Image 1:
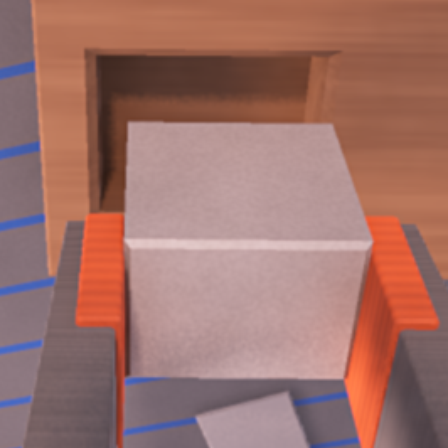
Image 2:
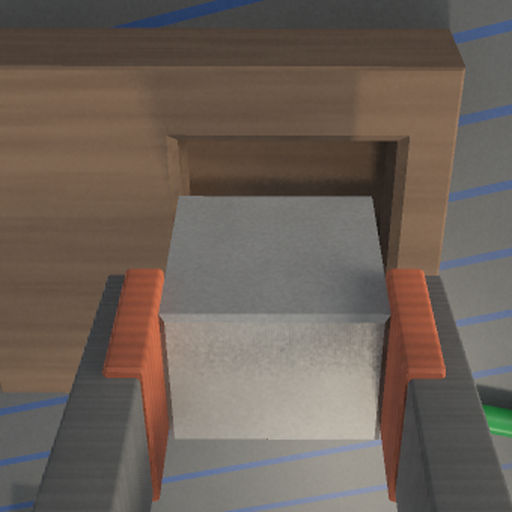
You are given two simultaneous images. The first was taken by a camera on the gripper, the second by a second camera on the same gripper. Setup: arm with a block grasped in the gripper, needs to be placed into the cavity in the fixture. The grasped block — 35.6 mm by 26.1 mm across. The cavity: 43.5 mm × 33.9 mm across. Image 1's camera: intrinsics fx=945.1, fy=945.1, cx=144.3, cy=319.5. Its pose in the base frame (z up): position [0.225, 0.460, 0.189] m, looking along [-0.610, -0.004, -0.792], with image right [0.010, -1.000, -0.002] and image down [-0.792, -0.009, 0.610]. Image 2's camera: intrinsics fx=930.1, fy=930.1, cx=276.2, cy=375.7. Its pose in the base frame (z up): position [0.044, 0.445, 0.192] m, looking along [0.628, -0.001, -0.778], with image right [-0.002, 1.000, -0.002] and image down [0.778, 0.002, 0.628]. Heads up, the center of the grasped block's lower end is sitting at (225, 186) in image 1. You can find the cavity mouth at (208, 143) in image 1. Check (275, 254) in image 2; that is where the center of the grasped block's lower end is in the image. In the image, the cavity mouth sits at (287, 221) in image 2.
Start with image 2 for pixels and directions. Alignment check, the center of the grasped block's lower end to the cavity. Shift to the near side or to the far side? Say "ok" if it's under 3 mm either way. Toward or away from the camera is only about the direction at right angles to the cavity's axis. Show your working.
Image 2: leading end at (275, 254), cavity at (287, 221)
Image 1: leading end at (225, 186), cavity at (208, 143)
Let g be the gap along the axis, d the offset away from image 2's camera, and s the offset to the right in image 2
s ≈ -2.4 mm
In image 2 it looks 6.3 mm out along the axis: 0.49 g + 0.87 d + 0.01 s = 6.3
In image 1 it looks 8.1 mm out along the axis: 0.46 g - 0.88 d - 0.13 s = 8.1
Solving: g = 14.8 mm, d = -1.1 mm
Final answer: ok
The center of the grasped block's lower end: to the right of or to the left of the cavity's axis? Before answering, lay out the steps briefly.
Leading end at (275, 254), cavity at (287, 221)
Gap along the axis ≈ 14.8 mm
Pushed straight in, it lands at (275, 216)
Its miss has a component of 11.5 px left
Scale that way ≈ 4.83 px/mm
Offset = 11.5 / 4.83 = 2.4 mm
Final answer: left
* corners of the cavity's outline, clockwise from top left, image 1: (95, 58), (330, 61), (309, 218), (99, 216)
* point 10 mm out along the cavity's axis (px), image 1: (211, 167)
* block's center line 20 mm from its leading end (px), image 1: (233, 245)
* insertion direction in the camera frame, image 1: [0.00, -0.61, 0.79]
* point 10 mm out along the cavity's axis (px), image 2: (287, 246)
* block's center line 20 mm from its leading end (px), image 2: (275, 313)
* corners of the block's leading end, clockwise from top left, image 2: (184, 198), (366, 198), (358, 306), (191, 305)
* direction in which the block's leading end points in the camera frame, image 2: [0.00, -0.63, 0.78]
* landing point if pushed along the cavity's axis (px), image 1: (220, 148)
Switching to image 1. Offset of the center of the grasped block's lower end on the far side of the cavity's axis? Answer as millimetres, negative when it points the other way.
+1.5
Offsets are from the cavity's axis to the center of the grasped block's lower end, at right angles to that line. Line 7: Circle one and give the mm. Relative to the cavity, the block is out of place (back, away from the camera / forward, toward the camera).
Back, away from the camera, 1.5 mm
